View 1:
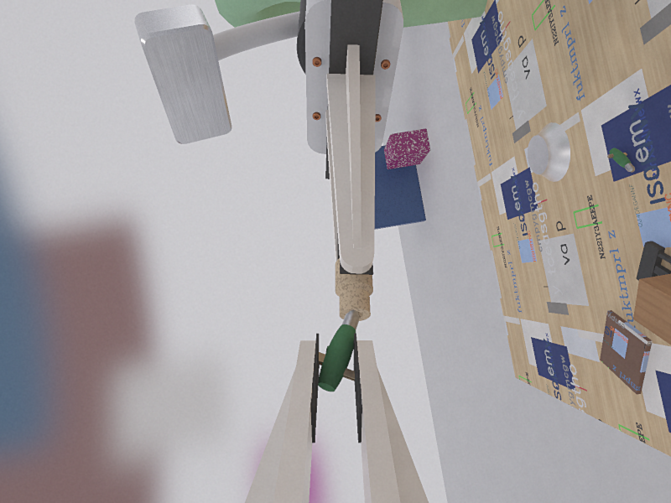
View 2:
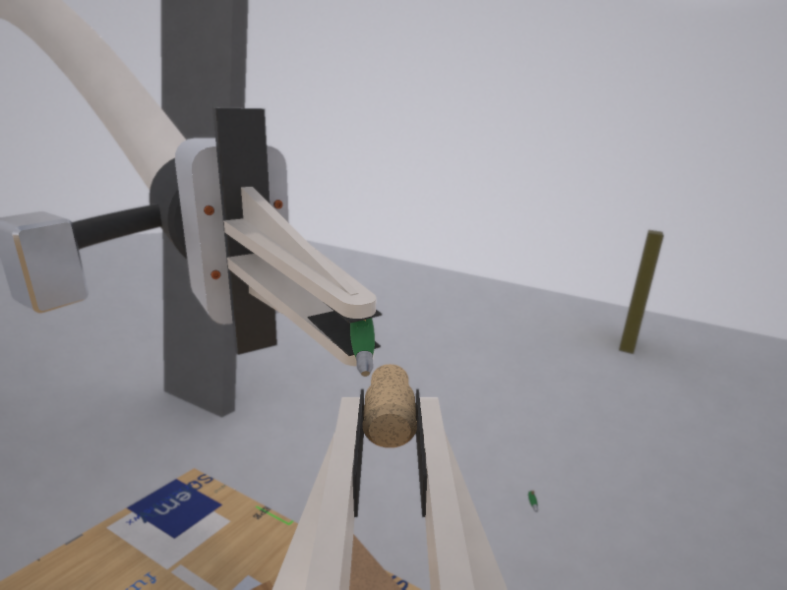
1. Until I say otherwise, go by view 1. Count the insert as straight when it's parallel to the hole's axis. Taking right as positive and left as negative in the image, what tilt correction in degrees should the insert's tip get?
-19°

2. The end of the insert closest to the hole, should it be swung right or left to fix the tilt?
It should be swung left.

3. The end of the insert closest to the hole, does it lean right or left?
It leans right.

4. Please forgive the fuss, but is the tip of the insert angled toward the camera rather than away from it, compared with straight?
No

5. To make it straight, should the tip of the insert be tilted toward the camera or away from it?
The tip should be tilted 8° toward the camera.

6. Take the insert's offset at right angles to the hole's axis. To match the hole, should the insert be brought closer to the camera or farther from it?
Farther

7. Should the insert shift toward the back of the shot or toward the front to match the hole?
Toward the back

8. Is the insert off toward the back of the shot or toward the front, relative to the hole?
Toward the front
